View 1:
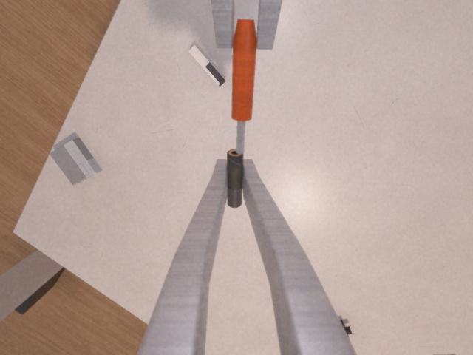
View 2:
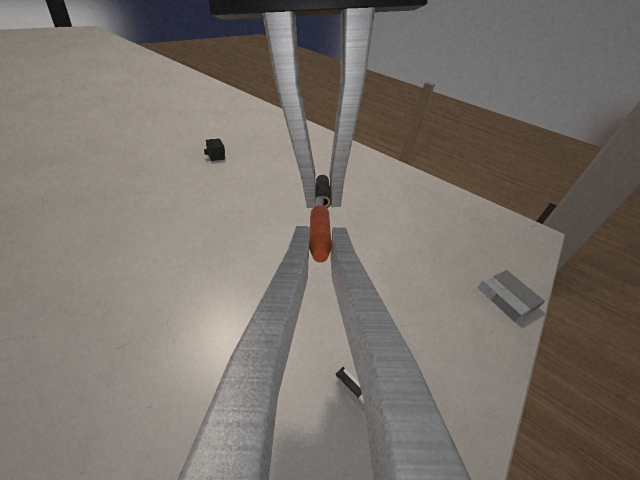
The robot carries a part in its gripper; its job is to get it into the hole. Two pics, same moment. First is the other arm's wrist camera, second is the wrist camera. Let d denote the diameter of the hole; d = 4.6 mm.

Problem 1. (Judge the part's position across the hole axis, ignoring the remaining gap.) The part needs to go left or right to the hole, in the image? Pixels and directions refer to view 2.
Right
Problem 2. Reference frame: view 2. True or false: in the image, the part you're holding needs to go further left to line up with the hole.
False
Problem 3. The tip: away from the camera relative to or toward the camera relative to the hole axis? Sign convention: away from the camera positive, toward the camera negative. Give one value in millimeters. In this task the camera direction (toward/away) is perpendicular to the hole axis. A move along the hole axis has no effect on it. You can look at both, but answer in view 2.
-2.1
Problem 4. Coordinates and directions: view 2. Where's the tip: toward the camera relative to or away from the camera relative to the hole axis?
toward
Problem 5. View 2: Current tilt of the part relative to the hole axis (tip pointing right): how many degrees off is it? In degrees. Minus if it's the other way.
+1
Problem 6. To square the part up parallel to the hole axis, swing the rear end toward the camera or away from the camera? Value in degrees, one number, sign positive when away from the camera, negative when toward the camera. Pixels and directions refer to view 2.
0
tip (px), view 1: [240, 153]
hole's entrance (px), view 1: [235, 152]
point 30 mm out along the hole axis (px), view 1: [236, 91]
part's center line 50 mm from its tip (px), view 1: [245, 36]
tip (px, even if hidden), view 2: [319, 199]
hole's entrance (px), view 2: [323, 201]
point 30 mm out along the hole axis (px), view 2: [325, 228]
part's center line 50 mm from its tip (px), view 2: [320, 248]
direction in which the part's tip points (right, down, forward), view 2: [0.01, -0.52, 0.86]
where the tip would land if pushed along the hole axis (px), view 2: [319, 198]
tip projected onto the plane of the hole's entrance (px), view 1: [240, 154]
